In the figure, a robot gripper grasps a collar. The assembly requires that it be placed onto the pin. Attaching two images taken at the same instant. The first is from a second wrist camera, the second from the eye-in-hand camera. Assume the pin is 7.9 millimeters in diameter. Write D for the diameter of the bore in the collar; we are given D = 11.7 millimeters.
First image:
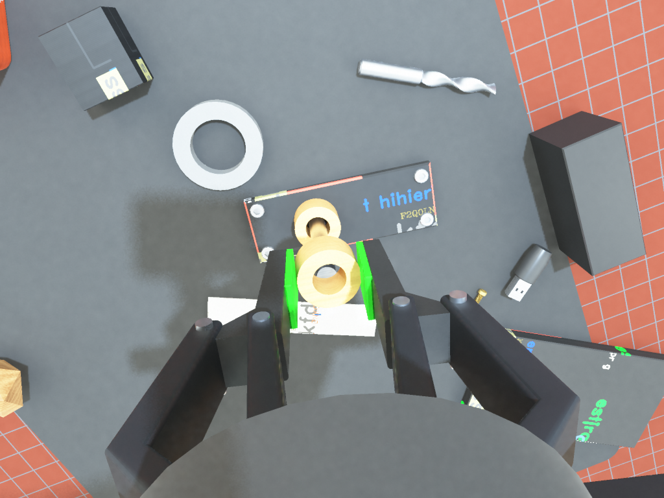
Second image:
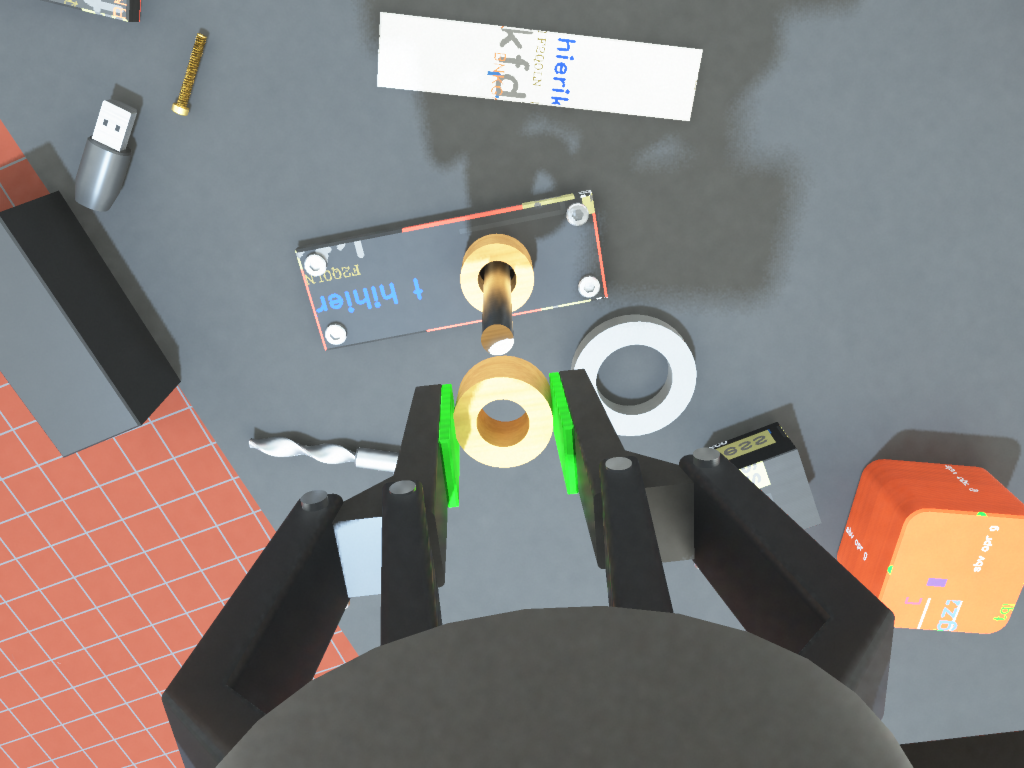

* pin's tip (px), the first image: (326, 276)
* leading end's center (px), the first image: (324, 263)
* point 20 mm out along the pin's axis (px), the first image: (331, 300)
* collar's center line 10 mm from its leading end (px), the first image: (328, 275)
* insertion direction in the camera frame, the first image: [-0.09, -0.39, 0.91]
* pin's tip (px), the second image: (497, 339)
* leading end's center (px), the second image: (504, 399)
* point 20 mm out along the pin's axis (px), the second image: (497, 371)
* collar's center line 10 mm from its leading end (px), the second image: (503, 417)
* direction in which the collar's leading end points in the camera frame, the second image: [0.03, -0.40, 0.92]
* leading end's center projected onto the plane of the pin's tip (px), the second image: (504, 380)
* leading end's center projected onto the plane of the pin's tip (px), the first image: (322, 251)
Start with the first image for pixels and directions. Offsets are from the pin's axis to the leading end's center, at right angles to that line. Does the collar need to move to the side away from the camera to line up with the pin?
Yes
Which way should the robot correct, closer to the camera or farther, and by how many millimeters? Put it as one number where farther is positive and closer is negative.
+11 mm
